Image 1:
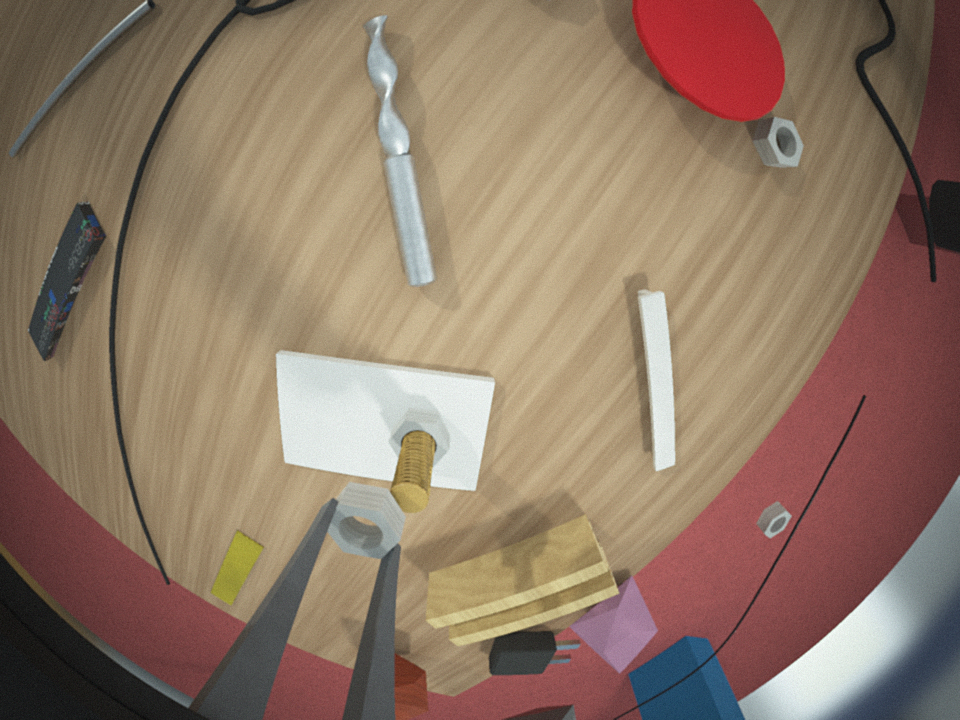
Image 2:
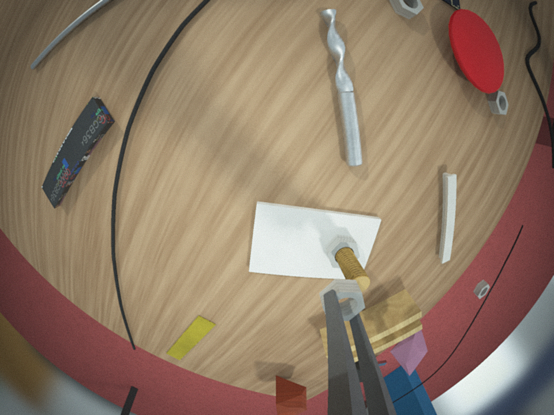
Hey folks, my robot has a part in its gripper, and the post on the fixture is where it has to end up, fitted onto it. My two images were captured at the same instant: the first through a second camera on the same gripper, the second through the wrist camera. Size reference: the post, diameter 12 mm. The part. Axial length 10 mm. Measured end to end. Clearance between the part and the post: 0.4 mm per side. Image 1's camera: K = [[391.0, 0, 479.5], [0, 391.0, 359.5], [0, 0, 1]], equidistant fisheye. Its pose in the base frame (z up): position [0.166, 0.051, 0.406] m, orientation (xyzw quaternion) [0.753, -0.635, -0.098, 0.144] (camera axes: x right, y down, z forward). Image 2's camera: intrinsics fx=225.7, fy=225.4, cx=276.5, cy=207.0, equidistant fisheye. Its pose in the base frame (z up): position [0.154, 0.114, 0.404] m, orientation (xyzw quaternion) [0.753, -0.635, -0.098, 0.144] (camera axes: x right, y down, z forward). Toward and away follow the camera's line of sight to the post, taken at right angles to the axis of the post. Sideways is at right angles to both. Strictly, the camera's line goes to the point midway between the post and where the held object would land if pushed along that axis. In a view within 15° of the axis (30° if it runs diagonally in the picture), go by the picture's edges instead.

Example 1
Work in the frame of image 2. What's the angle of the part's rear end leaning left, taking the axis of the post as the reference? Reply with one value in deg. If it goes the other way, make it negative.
1.3

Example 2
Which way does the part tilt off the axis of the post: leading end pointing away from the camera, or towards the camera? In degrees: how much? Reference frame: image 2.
1.5° away

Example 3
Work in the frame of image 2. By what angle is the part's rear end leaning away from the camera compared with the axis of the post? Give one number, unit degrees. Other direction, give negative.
-1.5
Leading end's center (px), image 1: [368, 509]
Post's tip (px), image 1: [408, 499]
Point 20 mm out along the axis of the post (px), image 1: [400, 549]
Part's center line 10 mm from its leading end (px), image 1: [360, 532]
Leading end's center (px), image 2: [339, 293]
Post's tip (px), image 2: [360, 285]
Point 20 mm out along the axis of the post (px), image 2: [374, 311]
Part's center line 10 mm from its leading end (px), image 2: [344, 307]
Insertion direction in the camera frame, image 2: [-0.03, -0.34, 0.94]
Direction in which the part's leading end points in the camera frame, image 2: [0.00, -0.33, 0.94]
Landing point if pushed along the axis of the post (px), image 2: [338, 290]
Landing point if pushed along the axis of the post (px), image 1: [370, 503]

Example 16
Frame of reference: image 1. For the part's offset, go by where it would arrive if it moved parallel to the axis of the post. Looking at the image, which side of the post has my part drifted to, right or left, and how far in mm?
Left, 10.6 mm
